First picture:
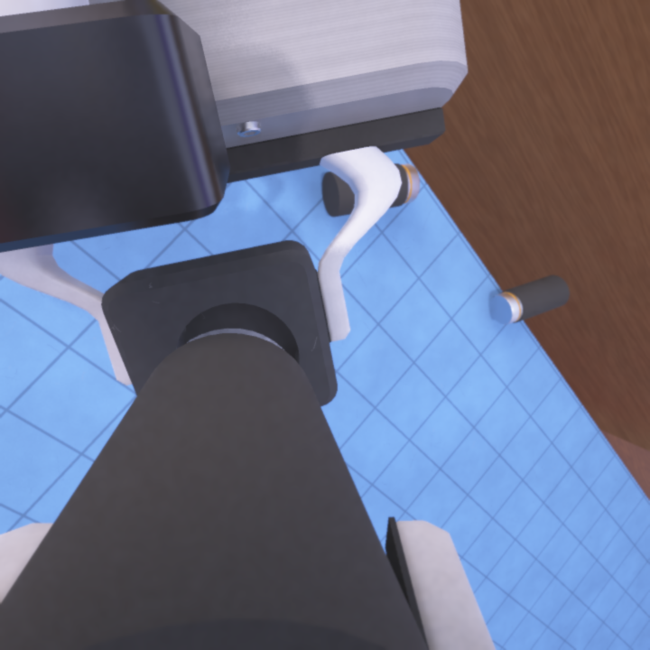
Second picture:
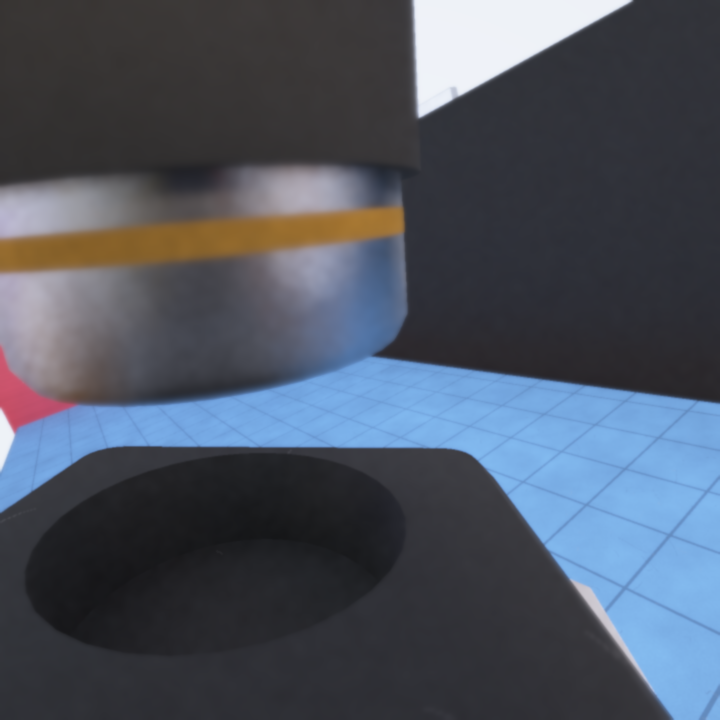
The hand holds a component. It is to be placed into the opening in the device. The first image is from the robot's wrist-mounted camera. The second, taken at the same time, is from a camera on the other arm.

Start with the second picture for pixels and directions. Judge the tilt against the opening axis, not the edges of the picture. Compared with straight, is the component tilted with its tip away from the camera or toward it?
It's tilted with its tip away from the camera.
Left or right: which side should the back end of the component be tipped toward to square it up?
Right
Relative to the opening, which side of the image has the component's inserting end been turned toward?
Right
